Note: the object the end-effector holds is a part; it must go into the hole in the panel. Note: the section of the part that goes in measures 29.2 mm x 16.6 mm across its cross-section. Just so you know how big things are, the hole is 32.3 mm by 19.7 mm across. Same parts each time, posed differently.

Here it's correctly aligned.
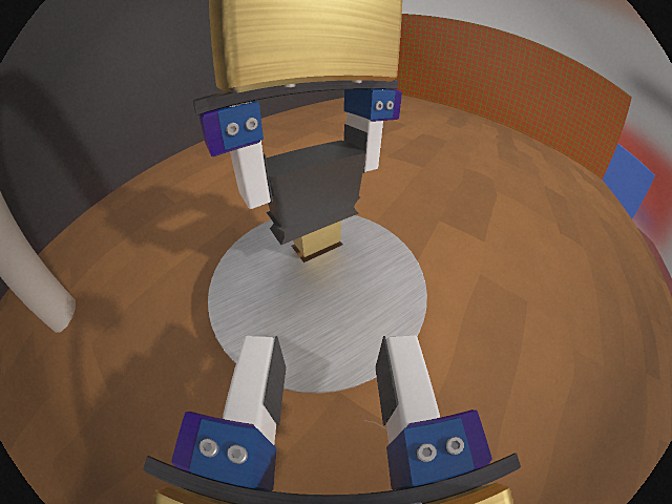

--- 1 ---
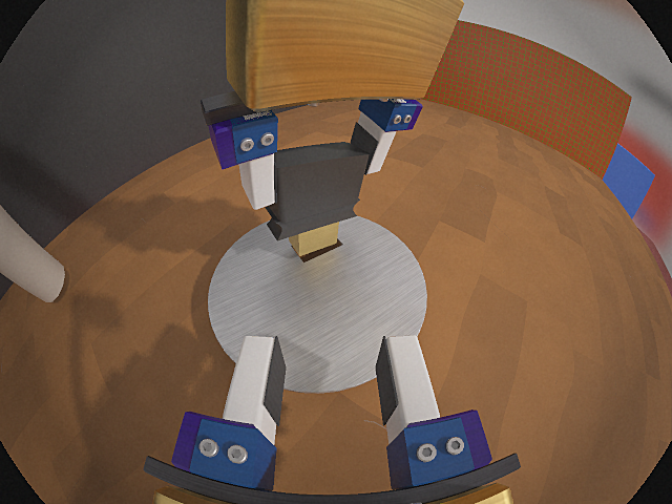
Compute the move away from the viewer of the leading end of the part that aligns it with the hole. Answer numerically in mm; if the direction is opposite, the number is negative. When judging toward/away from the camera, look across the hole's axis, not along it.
+1.6
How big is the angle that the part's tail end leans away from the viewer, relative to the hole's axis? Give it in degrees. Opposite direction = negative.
+3
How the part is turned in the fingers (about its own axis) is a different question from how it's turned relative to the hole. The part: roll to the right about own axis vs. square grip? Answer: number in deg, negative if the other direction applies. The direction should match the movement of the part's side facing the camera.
0
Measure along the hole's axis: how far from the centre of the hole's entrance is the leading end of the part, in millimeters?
3.9 mm

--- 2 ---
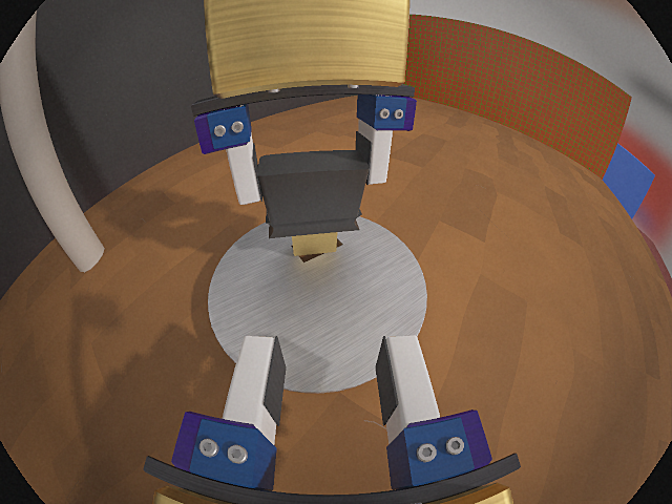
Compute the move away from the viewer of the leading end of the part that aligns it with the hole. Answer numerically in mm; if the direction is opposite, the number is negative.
+1.3
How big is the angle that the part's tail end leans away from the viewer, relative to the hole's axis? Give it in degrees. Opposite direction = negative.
-2
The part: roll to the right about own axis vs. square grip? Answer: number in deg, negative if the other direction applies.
-6
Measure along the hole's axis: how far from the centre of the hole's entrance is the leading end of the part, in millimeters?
0.8 mm

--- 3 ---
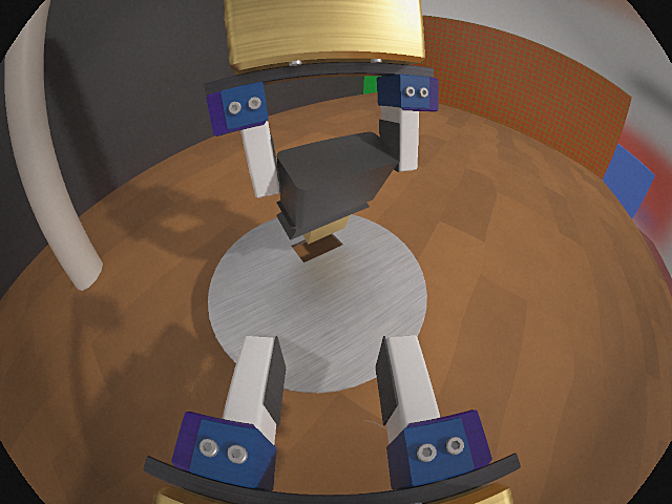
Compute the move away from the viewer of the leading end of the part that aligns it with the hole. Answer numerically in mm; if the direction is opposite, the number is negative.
-2.9
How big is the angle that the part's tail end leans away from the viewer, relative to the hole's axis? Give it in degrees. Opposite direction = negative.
-19
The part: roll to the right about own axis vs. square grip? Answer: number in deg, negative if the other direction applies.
+15
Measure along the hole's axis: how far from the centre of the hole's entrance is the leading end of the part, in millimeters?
14.2 mm

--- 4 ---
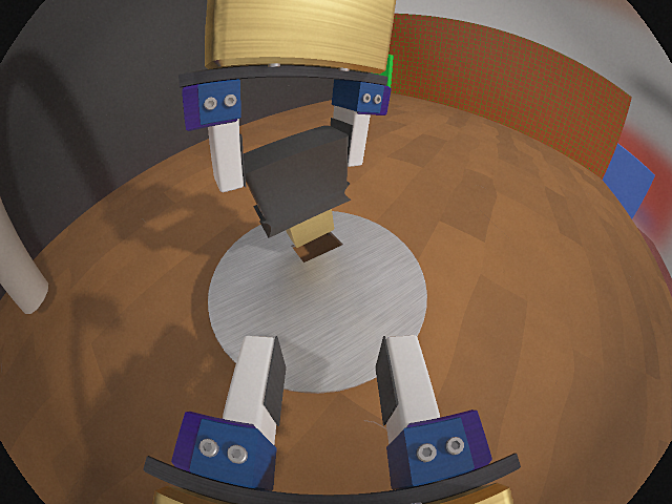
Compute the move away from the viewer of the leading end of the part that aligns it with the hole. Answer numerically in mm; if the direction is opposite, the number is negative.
-2.6
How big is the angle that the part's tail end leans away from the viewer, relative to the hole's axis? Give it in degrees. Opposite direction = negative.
-4
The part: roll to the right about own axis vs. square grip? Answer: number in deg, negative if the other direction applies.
-3
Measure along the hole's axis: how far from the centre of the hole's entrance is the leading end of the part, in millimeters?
10.5 mm

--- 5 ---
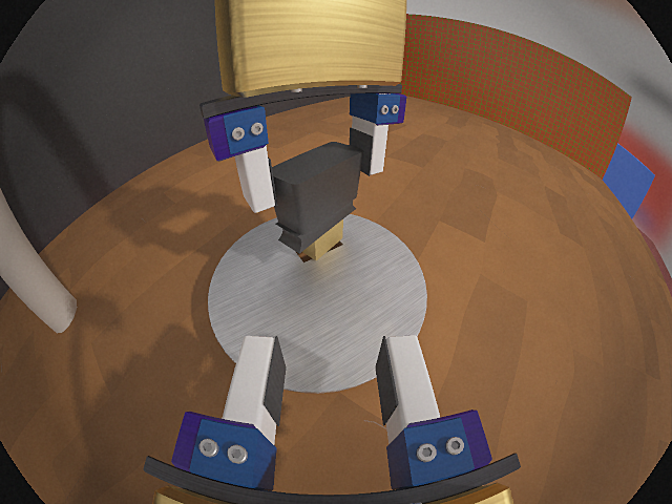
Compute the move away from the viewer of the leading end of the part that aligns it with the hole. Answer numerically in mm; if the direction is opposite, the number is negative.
-0.1
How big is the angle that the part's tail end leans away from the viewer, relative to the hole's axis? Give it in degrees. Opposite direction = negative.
0
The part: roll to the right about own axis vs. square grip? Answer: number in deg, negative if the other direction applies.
+18
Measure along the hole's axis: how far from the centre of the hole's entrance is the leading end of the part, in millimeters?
0.2 mm

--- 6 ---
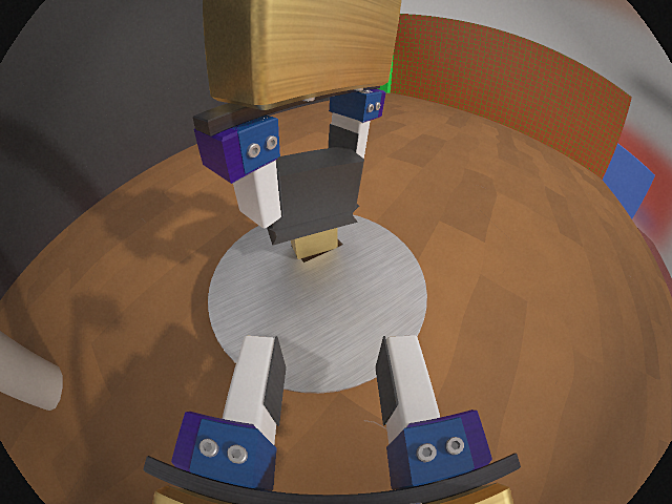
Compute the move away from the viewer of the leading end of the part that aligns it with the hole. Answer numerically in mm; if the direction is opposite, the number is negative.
+1.1
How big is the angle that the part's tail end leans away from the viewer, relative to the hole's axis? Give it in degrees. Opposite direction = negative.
0
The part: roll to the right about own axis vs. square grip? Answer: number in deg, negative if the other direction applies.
-28
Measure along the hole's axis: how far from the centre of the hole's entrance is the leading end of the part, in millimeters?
0.1 mm

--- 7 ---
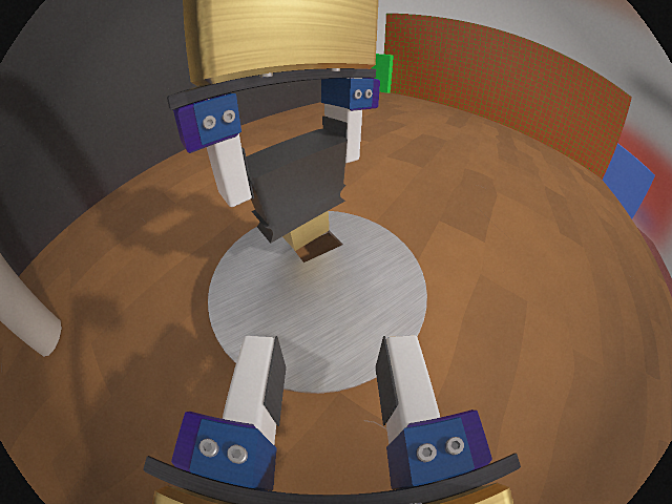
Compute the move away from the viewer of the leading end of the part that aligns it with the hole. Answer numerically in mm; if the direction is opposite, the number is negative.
-3.2
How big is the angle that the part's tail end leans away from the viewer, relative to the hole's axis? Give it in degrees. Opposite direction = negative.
-5
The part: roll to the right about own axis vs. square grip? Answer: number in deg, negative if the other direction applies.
0
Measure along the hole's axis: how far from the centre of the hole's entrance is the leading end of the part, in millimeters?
8.4 mm
